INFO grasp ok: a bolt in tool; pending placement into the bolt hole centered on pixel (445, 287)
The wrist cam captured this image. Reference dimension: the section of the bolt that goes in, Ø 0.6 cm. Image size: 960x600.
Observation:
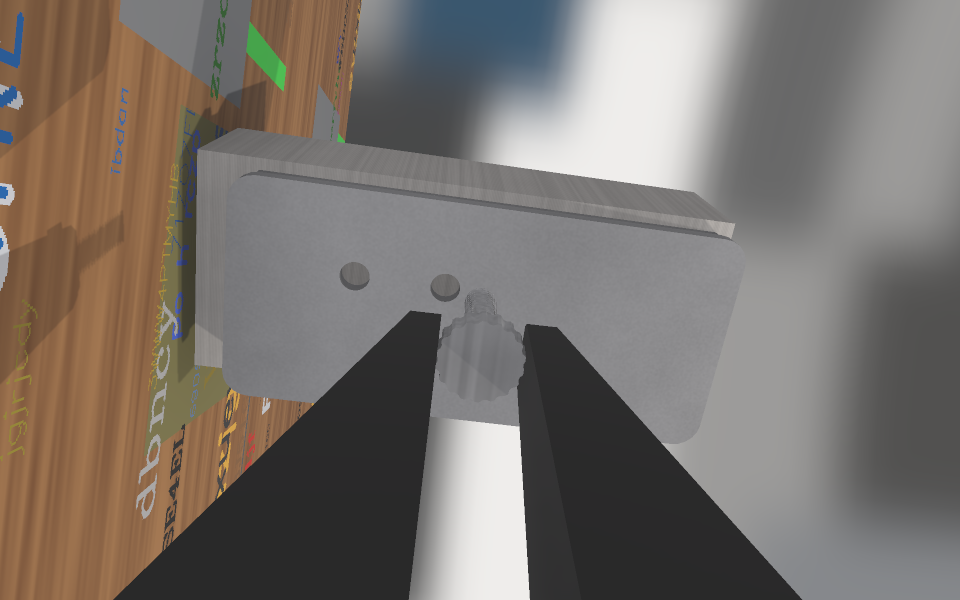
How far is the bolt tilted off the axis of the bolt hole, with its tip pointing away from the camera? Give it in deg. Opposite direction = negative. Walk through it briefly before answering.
If it were straight, the bolt would be seen about 21° from end-on
It's seen about 23° from end-on
Its tail end leans 23 - 21 = 2° away from the camera, so its tip points towards the camera
Answer: -2
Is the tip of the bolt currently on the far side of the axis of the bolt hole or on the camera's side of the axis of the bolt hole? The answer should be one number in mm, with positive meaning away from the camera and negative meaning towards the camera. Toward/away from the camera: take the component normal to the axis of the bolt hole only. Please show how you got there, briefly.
Tip at (480, 302), bolt hole at (445, 287)
Gap along the axis ≈ 34.2 mm
Pushed straight in, it lands at (476, 248)
Its miss has a component of 39.3 px towards the camera
Scale that way ≈ 4.09 px/mm
Offset = 39.3 / 4.09 = 9.6 mm
Answer: -9.6
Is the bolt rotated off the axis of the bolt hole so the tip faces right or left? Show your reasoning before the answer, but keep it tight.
Tip at (480, 302)
20 mm back along its center line: (480, 350)
If it were straight, that would be at (483, 346)
The difference has a component of 3.4 px left
At about 6.16 px/mm, that's 3.4 / 6.16 = 0.6 mm
Its tail end leans asin(0.6 / 20) = 2° that way, so its tip points right
Answer: right
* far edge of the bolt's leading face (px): (480, 316)
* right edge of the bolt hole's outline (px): (460, 287)
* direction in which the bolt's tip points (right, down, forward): [0.00, -0.39, 0.92]
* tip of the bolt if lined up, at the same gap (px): (442, 349)
